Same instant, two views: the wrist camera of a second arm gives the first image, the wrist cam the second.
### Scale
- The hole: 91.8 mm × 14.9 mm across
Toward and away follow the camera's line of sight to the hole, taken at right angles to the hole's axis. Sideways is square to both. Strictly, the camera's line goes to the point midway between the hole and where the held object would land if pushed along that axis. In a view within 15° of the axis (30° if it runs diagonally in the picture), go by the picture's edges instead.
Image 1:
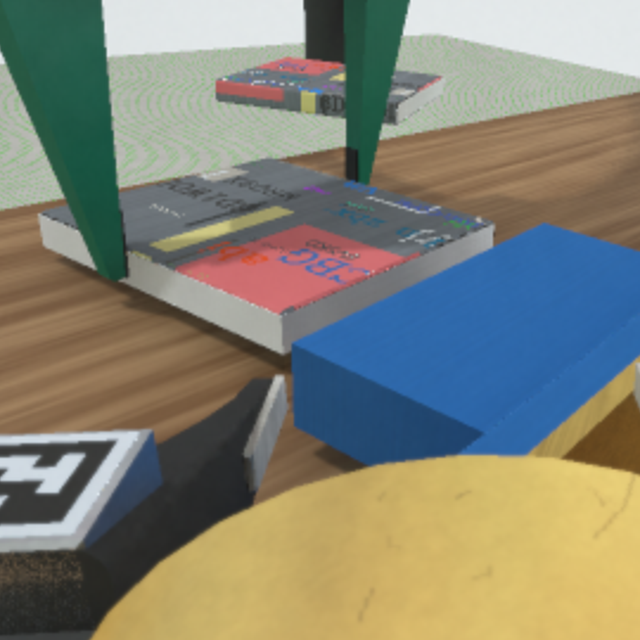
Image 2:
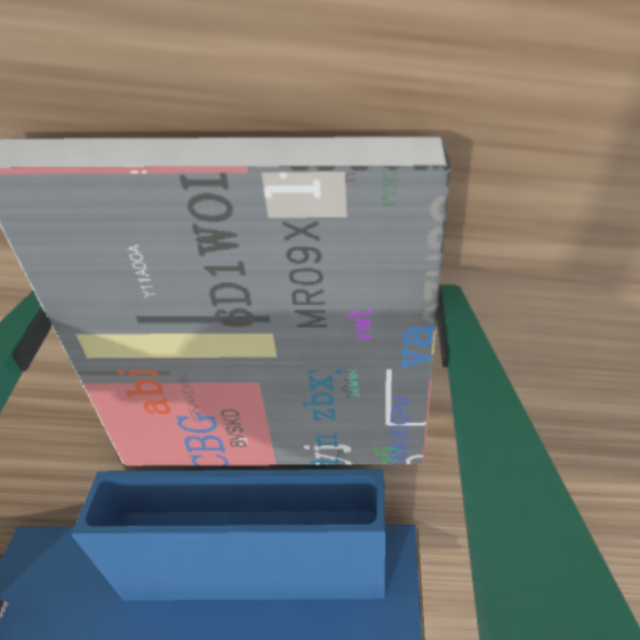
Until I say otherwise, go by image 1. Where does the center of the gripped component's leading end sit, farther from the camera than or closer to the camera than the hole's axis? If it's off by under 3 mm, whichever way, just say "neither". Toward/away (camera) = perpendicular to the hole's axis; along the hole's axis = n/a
Farther
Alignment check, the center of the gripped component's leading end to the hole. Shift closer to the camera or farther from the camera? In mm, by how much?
15.9 mm closer
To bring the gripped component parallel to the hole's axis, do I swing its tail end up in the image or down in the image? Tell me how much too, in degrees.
1.0° up
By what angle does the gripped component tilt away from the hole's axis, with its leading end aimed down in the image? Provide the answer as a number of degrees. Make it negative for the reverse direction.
-1.0
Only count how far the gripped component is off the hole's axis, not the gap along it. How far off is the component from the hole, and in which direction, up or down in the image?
3.7 mm up
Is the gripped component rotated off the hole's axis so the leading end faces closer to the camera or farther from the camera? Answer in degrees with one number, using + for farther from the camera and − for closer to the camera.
-0.8
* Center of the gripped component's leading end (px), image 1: (404, 279)
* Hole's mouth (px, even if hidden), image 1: (438, 307)
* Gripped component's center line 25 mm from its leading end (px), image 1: (339, 256)
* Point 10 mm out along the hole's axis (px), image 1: (407, 295)
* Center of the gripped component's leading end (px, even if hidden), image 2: (276, 445)
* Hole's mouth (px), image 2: (234, 500)
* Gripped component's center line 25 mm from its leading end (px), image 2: (266, 396)
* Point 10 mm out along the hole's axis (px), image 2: (229, 485)
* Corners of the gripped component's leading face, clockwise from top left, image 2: (136, 430), (421, 428), (423, 462), (123, 464)
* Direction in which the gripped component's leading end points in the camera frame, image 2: [0.00, 0.82, 0.58]
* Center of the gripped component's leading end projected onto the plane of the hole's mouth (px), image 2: (284, 483)
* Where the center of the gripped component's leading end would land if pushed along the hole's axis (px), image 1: (473, 305)
